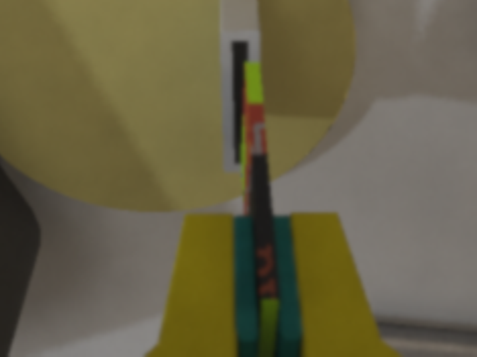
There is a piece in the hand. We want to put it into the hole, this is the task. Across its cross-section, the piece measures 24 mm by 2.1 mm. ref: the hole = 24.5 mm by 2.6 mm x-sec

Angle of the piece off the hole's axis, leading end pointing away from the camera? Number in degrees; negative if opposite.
-9

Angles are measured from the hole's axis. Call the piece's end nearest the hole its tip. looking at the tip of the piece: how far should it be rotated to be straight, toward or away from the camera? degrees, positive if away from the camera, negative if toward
+9°

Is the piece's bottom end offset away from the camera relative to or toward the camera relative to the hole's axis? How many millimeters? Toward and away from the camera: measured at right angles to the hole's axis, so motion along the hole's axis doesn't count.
Away, 0.4 mm

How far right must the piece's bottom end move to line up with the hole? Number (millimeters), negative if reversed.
-1.3

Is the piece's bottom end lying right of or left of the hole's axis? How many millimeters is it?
Right, 1.3 mm

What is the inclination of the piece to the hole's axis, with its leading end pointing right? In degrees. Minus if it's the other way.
0

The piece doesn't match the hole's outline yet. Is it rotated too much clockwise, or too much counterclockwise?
It's rotated too much clockwise.

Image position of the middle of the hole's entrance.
(241, 105)

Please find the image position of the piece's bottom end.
(249, 116)

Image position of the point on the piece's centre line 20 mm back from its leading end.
(258, 246)

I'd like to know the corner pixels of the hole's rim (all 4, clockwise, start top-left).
(231, 41), (248, 40), (249, 164), (234, 164)

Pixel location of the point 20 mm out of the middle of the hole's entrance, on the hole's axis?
(245, 214)

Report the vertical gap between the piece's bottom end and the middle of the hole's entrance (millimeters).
2.0 mm

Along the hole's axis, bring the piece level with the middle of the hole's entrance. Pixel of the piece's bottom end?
(249, 106)
